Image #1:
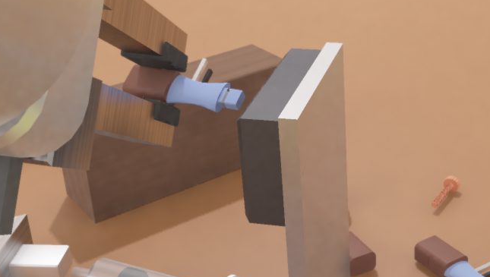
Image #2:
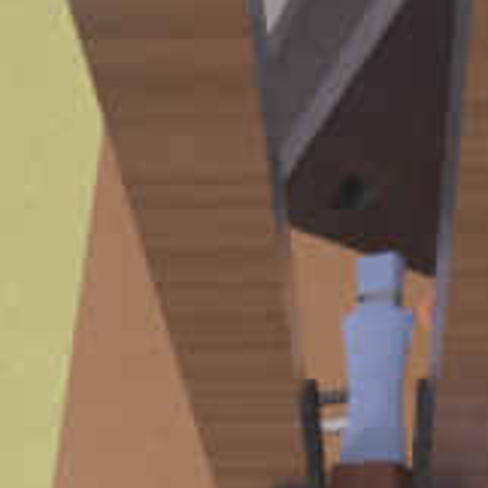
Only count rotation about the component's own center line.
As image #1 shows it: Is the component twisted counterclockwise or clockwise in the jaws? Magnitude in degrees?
Clockwise, 27°
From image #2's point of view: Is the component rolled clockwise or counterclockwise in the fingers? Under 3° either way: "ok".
Counterclockwise
